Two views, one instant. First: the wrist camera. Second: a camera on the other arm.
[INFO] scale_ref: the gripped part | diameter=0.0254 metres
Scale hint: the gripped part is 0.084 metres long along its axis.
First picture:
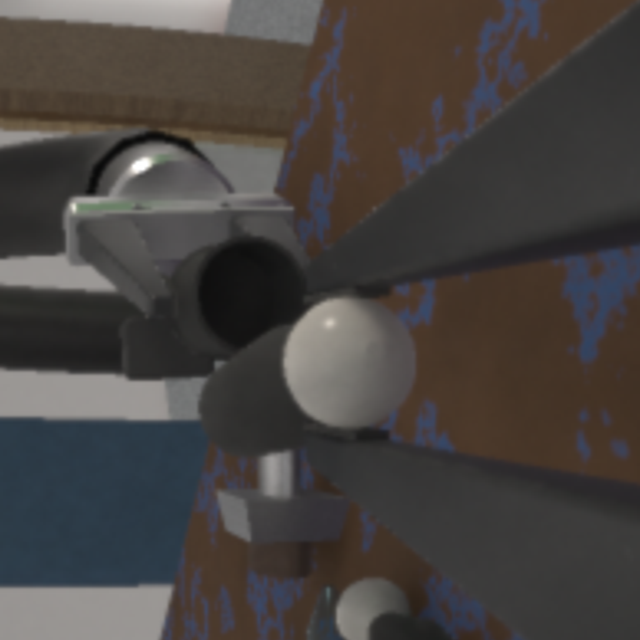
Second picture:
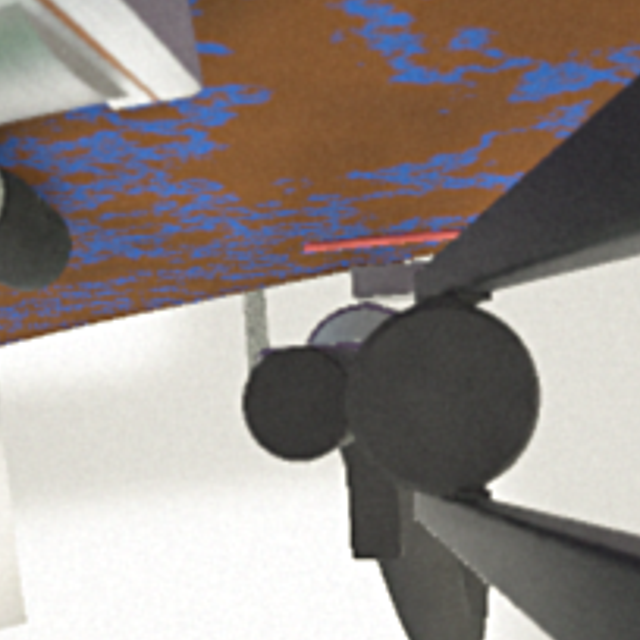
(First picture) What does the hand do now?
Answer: Tilt the gripped part's rear end 9° down in the image, pivoting on its leading end. Shift the gripped part 28.9 mm up in the image and 3.6 mm away from the camera. Then push it straight in.
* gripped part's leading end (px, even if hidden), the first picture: x=247, y=408
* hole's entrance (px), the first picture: x=251, y=294
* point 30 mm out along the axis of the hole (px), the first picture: x=289, y=285
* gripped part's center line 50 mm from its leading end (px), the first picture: x=310, y=380
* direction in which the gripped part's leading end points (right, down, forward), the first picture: [-0.24, 0.17, 0.95]
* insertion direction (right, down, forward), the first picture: [-0.28, 0.01, 0.96]
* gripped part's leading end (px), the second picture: x=296, y=404
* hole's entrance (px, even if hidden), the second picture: x=432, y=387
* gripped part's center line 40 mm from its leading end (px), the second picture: x=336, y=394
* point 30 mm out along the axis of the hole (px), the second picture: x=424, y=379
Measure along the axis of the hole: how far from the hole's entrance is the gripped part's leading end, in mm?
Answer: Can't tell exactly at this size: probably 0 to 9 mm. A closer look would help.
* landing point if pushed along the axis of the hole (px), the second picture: x=294, y=406
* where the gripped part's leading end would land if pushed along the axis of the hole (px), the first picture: x=242, y=407
